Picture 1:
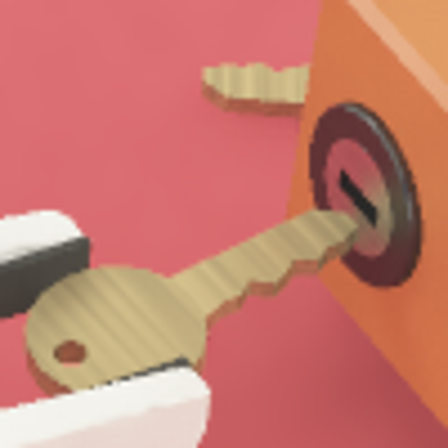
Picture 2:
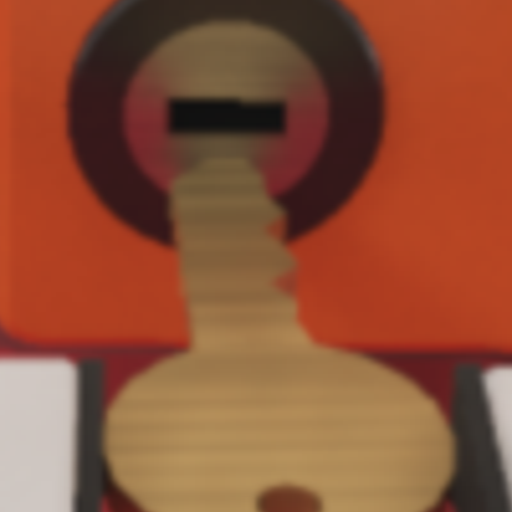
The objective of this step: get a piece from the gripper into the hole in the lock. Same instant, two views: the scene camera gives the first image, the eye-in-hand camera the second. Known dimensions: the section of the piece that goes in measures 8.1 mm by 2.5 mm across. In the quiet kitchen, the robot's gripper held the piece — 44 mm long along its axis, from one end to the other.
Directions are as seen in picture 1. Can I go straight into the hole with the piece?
Not yet. Swing the piece's back end 7° up in the image, pivoting on its leading end. Move the piece 2.9 mm up in the image and 3.0 mm towards the camera. Then slide it straight in.
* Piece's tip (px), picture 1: (352, 227)
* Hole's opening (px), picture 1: (358, 198)
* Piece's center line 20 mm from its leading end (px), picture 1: (212, 295)
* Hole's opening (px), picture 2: (226, 116)
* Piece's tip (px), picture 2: (226, 173)
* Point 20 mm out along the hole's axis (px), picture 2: (235, 247)
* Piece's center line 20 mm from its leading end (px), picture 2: (254, 335)
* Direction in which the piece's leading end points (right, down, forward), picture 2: [-0.04, -0.59, 0.81]
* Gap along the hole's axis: 0.4 mm
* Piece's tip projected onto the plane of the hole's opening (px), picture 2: (226, 171)
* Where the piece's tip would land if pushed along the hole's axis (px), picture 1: (354, 226)
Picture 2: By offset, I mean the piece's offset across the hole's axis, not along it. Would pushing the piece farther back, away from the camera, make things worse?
Yes
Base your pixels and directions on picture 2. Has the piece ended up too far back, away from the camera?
Yes
